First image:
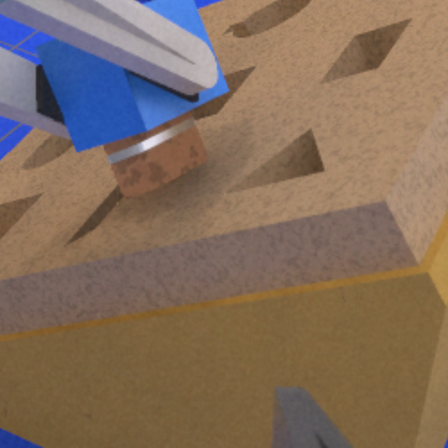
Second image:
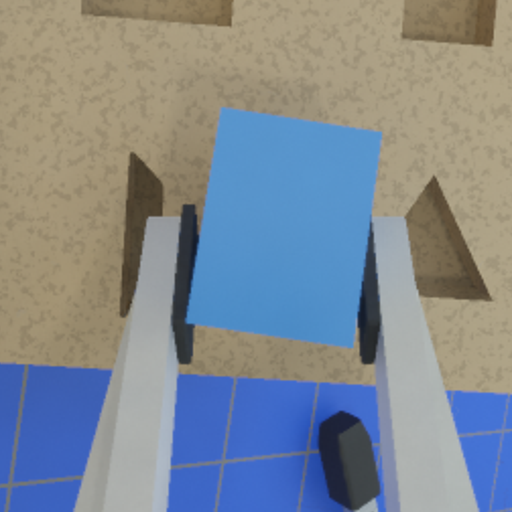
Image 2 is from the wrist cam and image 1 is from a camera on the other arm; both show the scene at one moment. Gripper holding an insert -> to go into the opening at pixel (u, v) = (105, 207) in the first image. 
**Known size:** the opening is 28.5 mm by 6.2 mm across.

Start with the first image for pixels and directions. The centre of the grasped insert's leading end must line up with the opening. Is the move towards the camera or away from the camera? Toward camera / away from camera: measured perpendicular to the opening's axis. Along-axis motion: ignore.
Away
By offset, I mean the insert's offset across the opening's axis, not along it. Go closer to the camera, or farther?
Farther.
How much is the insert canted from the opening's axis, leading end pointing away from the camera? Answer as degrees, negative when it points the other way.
-12
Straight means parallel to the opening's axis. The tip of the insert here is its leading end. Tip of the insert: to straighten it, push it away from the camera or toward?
Away
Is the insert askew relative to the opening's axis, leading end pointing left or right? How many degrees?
Left, 9°
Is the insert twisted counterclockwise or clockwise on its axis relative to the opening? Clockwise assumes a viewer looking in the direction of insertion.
Clockwise
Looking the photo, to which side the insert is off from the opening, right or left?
Right
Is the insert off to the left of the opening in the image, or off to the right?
It's off to the right.
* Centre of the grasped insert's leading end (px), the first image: (175, 175)
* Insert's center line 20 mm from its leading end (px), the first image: (140, 87)
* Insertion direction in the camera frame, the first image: [0.48, 0.85, 0.22]
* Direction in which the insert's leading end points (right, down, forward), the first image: [0.37, 0.93, 0.02]
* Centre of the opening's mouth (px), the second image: (142, 236)
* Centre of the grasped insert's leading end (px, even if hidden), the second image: (275, 250)
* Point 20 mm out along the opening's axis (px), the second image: (129, 256)
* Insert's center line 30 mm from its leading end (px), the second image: (283, 230)
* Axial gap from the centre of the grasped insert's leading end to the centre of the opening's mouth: 3.5 mm
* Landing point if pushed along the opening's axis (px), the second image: (274, 247)
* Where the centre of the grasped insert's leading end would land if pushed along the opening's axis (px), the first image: (182, 189)
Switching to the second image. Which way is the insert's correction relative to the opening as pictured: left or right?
Left
